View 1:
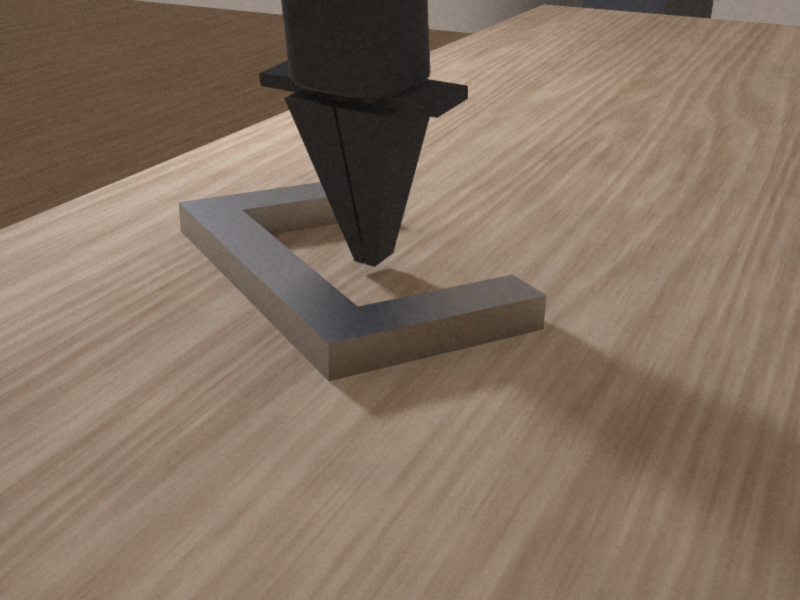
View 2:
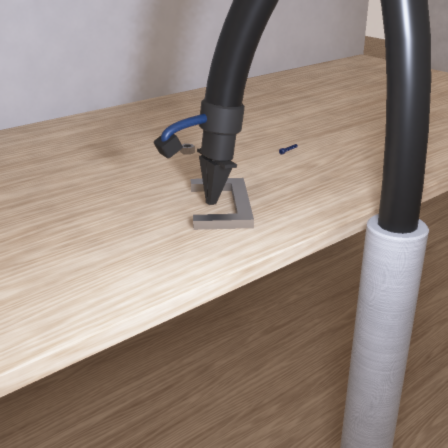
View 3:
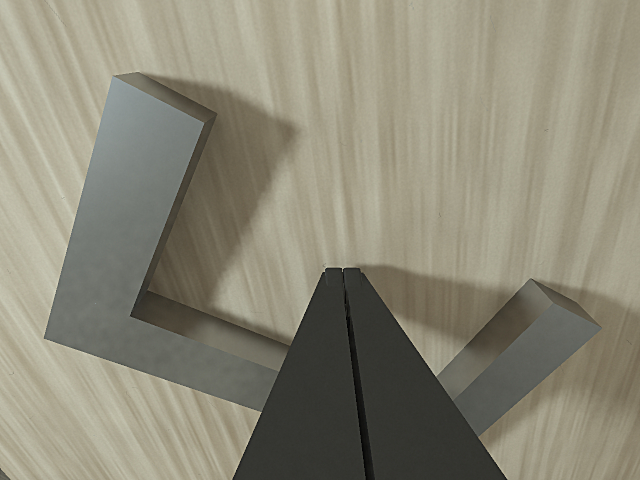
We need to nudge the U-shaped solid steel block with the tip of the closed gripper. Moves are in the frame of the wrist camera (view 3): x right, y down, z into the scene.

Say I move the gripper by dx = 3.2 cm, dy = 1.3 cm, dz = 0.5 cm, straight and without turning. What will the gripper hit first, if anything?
Nothing
